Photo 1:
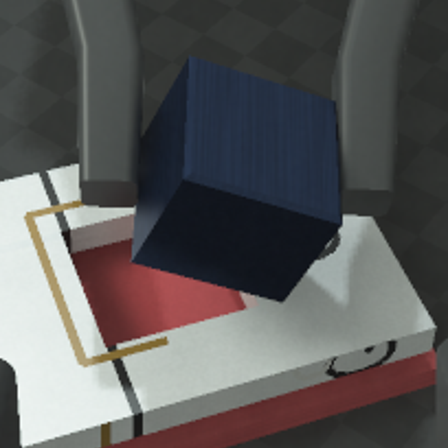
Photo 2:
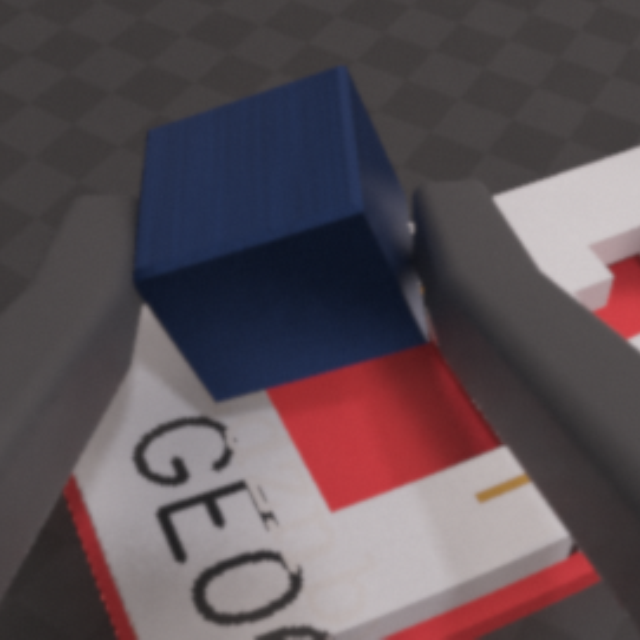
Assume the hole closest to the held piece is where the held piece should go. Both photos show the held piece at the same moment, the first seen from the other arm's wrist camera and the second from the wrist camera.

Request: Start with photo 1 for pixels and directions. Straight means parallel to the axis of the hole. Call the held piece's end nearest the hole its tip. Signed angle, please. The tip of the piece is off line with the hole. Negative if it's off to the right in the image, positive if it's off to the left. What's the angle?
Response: 21.2°
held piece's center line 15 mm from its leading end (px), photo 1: (241, 173)
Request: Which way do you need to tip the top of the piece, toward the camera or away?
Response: away
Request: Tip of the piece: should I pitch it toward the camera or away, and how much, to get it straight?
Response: Toward, 3.2°
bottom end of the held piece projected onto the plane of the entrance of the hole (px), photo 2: (317, 379)
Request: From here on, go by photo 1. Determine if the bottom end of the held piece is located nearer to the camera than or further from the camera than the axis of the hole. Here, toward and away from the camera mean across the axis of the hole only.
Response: nearer
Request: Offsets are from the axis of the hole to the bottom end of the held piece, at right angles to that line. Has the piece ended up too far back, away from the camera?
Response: No
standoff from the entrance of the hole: 1.75 cm
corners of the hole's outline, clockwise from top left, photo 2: (247, 357), (427, 297), (525, 438), (330, 513)
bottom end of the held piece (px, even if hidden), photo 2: (317, 299)
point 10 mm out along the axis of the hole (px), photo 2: (386, 354)
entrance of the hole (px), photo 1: (157, 268)
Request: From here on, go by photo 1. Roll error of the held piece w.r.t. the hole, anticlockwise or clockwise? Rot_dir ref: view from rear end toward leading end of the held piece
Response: clockwise
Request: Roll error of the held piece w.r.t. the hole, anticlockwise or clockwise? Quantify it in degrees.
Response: clockwise, 20.6°
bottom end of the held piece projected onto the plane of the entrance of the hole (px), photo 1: (205, 285)
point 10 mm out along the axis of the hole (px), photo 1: (158, 232)
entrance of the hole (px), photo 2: (383, 398)
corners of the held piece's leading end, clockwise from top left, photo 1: (143, 148), (275, 187), (275, 300), (134, 262)
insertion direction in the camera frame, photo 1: [-0.07, 0.72, 0.69]
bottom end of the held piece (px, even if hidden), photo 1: (208, 223)
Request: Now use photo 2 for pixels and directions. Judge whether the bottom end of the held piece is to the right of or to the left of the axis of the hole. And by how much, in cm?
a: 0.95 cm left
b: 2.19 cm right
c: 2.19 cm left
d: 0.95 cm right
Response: a
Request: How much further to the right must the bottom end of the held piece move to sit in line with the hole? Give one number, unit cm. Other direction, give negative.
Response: 0.95
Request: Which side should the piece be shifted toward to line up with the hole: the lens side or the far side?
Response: the lens side
